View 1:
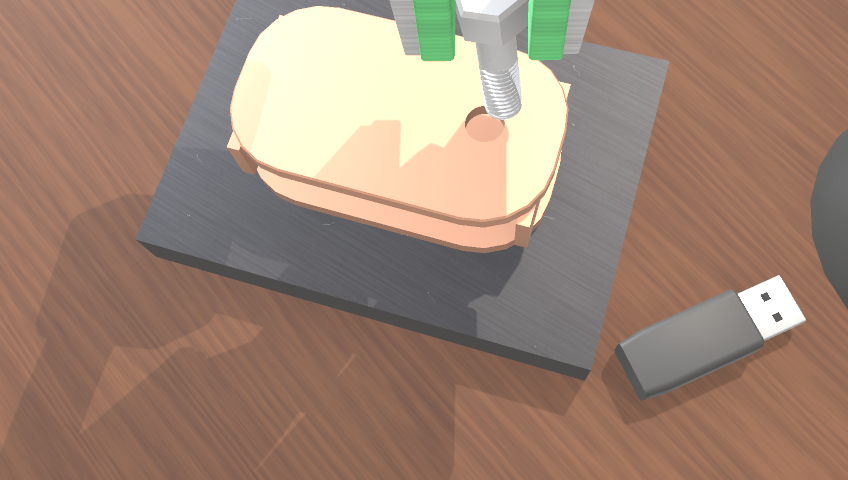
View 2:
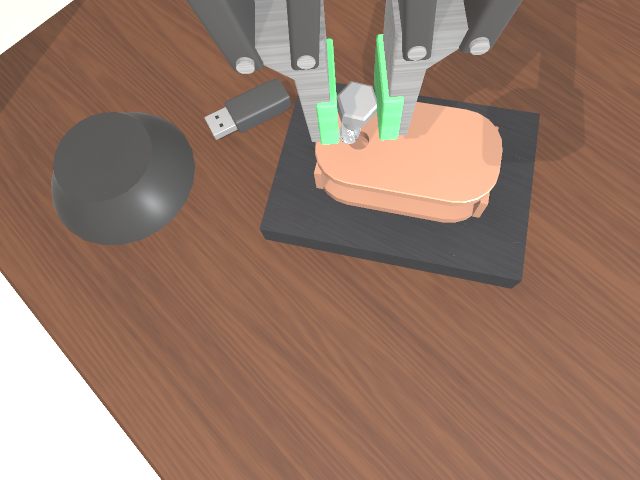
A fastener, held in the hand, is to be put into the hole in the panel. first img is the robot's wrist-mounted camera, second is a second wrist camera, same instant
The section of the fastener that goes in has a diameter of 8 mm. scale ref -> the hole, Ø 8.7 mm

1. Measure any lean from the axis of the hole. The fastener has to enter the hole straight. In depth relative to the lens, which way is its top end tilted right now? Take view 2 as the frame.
Toward the lens
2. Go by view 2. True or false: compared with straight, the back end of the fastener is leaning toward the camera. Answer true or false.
true
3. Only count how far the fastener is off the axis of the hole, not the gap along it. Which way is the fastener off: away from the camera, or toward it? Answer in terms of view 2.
toward
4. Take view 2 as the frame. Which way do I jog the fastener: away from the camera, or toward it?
away
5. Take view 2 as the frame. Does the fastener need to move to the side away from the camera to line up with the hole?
Yes
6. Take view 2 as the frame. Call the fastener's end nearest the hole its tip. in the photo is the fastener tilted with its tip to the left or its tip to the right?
left
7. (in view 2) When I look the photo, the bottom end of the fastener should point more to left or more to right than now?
right
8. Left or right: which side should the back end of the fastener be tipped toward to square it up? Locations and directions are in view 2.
Left
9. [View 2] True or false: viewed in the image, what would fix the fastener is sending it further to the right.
True
